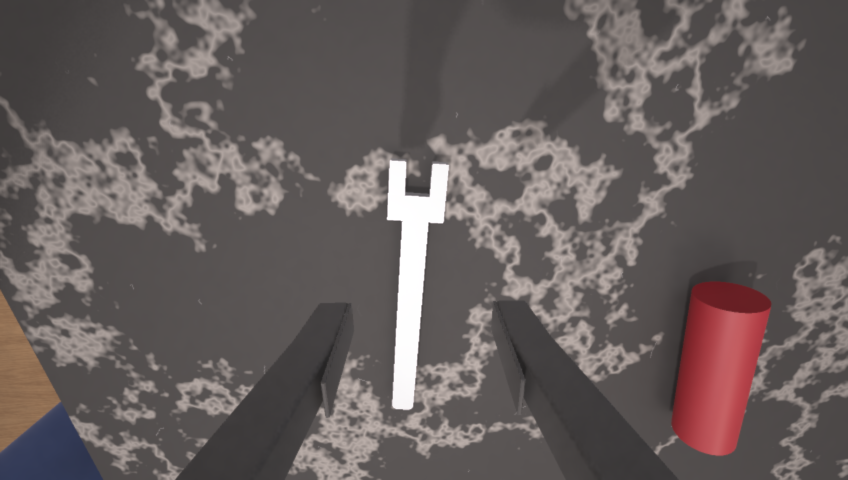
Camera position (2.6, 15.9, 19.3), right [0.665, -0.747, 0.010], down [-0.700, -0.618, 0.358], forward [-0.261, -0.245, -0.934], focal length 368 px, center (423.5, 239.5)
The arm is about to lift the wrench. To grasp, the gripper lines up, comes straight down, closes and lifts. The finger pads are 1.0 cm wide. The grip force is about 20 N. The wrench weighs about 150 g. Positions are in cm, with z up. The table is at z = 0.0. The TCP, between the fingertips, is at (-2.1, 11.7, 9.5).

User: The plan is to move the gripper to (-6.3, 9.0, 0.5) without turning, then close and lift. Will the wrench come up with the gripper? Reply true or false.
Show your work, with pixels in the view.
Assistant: Open fingertips: (372, 303) and (445, 302)
Their height above the table: 0.5 cm
Way in: clear.
The fingers overlap it by 0.3 cm from their tips.
Width at the pads: 1.3 cm
Once gripped, the pads press on it head-on.
Weight: about 150 g
Center of mass: (410, 287), 0.9 cm horizontally from the middle of where it's gripped
The pads can hold that.
Answer: true

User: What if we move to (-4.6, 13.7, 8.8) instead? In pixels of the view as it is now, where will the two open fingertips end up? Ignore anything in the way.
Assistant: (262, 321) and (392, 319)

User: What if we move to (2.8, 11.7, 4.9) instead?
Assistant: (449, 171) and (559, 170)
